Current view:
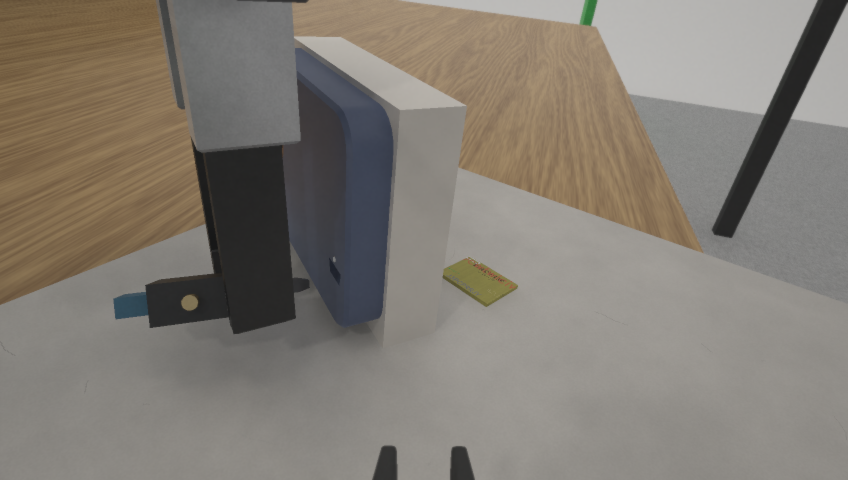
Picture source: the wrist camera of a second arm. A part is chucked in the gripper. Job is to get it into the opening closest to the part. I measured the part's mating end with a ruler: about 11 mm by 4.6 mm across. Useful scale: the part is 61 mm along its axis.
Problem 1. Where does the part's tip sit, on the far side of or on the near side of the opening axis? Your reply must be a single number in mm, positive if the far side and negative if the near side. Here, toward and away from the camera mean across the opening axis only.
2.1

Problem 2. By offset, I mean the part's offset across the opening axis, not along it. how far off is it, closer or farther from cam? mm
farther, 2.1 mm
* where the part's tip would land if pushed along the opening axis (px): (334, 277)
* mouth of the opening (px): (334, 272)

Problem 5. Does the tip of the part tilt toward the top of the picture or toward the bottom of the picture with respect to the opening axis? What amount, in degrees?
5.6 degrees down

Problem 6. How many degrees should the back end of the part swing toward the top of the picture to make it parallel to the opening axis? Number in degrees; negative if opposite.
-5.6

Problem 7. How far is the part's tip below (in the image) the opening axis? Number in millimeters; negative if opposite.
2.0

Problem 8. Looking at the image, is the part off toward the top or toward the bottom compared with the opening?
It's off toward the bottom of the image.

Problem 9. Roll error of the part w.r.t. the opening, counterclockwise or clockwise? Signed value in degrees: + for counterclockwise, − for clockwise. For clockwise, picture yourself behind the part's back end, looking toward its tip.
31.5
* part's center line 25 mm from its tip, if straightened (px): (237, 298)
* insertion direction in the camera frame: [0.87, -0.18, 0.45]
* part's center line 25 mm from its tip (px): (236, 292)
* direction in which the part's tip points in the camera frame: [0.94, -0.09, 0.32]
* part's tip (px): (308, 283)

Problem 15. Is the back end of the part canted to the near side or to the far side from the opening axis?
far side

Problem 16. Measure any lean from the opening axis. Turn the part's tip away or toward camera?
away
